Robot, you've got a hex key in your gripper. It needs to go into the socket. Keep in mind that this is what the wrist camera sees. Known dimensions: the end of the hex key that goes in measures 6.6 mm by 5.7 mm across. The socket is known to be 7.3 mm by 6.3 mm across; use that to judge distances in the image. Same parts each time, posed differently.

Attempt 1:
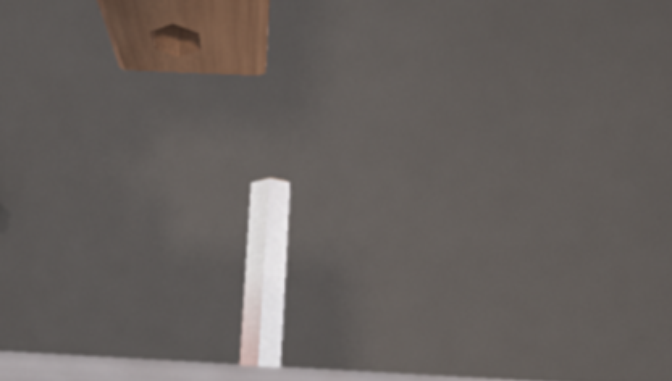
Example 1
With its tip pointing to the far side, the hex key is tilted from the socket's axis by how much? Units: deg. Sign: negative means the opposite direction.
-1
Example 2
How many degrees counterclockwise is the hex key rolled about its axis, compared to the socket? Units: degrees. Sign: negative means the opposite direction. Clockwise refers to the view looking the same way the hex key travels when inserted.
8
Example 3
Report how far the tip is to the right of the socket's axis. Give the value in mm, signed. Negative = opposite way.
15

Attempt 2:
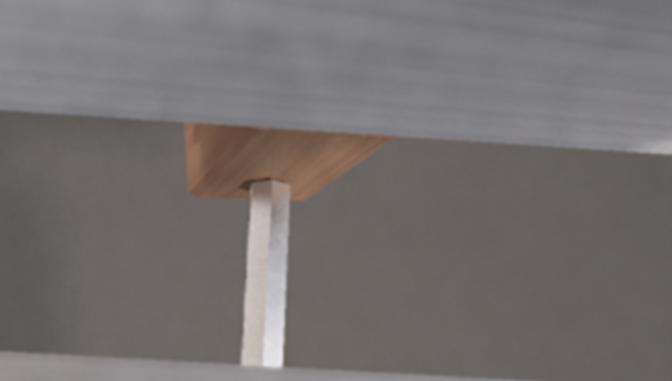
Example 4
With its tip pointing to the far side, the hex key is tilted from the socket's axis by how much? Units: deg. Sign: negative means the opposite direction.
5
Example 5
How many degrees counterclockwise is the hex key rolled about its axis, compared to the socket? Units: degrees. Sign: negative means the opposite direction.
16
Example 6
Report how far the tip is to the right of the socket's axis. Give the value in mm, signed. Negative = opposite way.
1
